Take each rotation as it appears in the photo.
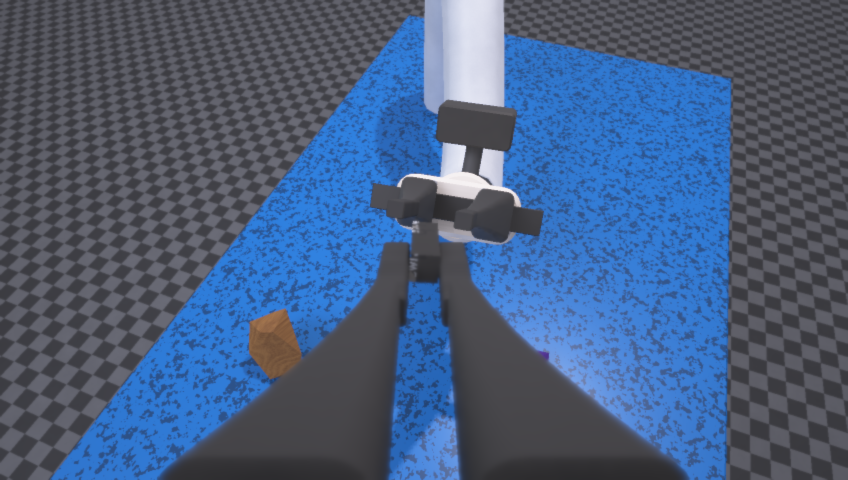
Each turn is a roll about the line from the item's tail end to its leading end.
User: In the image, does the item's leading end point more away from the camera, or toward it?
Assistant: away
